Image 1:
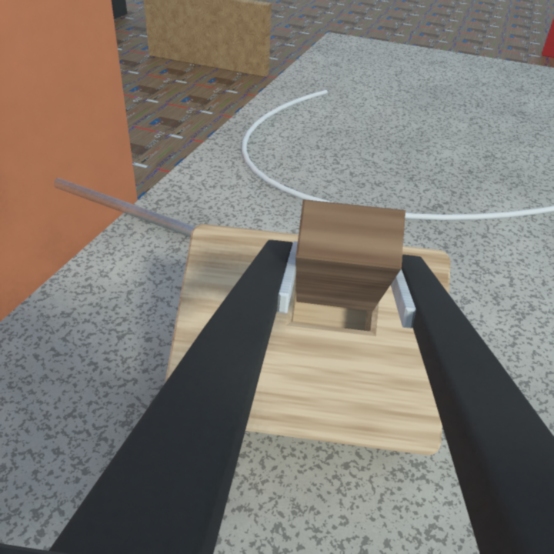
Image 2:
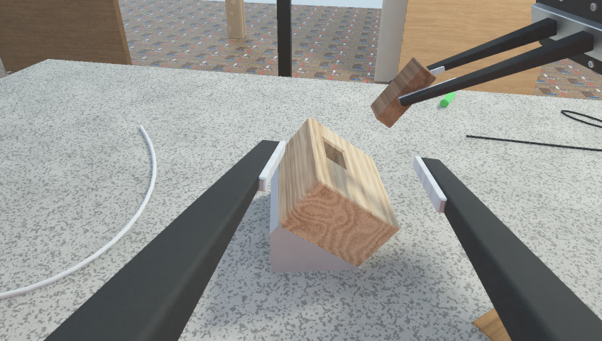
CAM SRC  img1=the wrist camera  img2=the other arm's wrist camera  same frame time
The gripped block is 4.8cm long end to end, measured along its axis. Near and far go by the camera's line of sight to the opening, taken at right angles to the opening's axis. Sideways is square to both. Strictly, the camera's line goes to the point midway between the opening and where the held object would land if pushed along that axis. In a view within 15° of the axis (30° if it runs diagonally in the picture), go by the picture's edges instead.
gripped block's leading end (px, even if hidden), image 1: (336, 284)
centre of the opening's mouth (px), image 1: (333, 298)
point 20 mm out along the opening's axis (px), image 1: (337, 286)
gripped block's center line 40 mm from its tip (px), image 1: (348, 243)
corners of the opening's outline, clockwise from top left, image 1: (297, 267), (375, 276), (371, 330), (291, 320)
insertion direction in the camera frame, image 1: [0.04, 0.25, 0.97]
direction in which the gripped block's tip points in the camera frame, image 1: [0.04, 0.25, 0.97]
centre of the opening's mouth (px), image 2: (336, 154)
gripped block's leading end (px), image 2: (379, 117)
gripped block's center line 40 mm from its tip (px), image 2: (417, 75)
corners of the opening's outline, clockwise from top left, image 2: (324, 138), (343, 151), (349, 170), (328, 157)
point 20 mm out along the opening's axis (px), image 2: (352, 135)
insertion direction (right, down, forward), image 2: [-0.60, 0.69, 0.40]
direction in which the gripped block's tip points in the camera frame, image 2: [-0.60, 0.69, 0.40]
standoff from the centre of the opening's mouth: 45 mm
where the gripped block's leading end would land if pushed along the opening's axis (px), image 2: (342, 158)
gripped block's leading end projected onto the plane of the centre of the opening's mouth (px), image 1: (328, 312)
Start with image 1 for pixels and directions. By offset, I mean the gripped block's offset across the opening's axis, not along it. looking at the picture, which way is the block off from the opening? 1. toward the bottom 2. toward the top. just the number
1
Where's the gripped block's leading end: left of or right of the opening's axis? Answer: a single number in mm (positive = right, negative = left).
-2
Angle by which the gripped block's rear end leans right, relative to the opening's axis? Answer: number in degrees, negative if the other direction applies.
0
